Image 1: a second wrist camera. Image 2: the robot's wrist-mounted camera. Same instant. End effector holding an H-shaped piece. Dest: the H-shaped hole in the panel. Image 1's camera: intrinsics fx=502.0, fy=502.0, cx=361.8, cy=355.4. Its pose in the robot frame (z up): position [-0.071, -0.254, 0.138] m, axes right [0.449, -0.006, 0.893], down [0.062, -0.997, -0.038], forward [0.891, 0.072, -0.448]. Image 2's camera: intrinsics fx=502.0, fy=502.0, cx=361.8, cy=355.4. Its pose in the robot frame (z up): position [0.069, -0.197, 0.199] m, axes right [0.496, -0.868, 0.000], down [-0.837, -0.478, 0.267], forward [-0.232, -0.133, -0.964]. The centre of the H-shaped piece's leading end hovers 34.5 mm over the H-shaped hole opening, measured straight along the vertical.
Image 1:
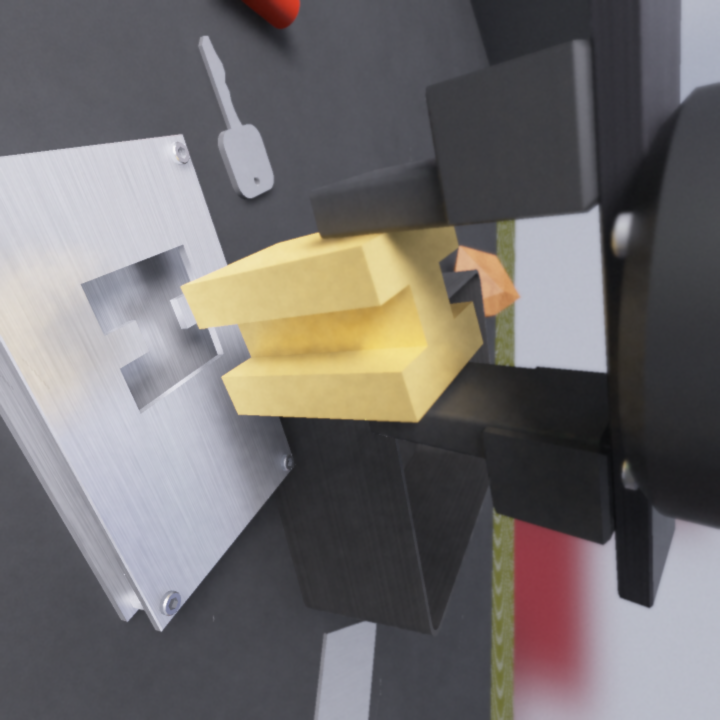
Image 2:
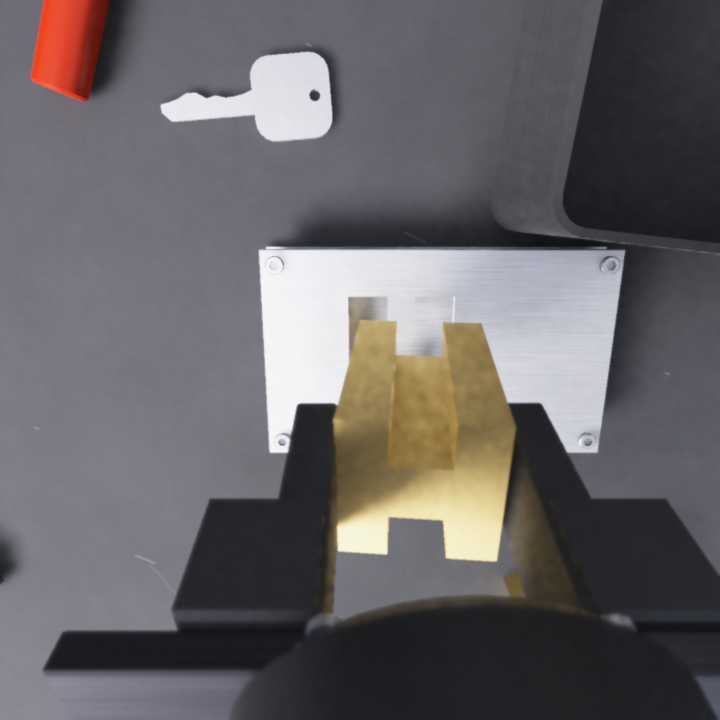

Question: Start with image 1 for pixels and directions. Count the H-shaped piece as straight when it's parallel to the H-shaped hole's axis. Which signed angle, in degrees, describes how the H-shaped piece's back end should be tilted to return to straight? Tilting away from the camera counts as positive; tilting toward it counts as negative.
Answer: +11°
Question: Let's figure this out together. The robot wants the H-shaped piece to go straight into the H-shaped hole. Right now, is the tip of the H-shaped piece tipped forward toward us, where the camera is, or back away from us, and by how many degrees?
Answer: Back away from us, 11 degrees.
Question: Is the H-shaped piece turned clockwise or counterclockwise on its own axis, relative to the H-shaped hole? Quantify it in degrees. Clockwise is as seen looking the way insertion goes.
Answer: 0°
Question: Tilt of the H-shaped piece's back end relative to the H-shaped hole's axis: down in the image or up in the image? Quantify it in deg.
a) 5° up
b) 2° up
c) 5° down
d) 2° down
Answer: b
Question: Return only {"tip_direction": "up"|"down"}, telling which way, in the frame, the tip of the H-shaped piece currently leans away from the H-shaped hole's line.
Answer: {"tip_direction": "down"}
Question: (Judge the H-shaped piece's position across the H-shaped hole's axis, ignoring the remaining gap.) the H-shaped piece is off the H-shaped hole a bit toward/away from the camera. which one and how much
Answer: away, 1.4 mm
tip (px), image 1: (259,324)
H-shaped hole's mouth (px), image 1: (163,324)
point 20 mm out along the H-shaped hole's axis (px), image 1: (213,319)
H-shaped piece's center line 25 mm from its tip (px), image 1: (327,316)
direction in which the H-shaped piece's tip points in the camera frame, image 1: [-0.79, 0.04, 0.61]
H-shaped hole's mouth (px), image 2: (400,348)
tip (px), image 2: (417,375)
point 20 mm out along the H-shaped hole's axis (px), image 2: (404,363)
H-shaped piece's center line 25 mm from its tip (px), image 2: (418,419)
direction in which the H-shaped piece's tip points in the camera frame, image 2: [0.09, -0.43, 0.90]
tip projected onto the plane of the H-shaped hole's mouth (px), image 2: (407,347)
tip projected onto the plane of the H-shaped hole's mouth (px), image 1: (167,332)
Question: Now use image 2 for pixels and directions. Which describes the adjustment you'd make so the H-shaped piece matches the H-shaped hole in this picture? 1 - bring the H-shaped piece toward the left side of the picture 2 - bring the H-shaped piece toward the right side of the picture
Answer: 1
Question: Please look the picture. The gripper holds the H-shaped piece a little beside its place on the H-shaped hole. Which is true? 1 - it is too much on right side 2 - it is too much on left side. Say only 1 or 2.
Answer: 1
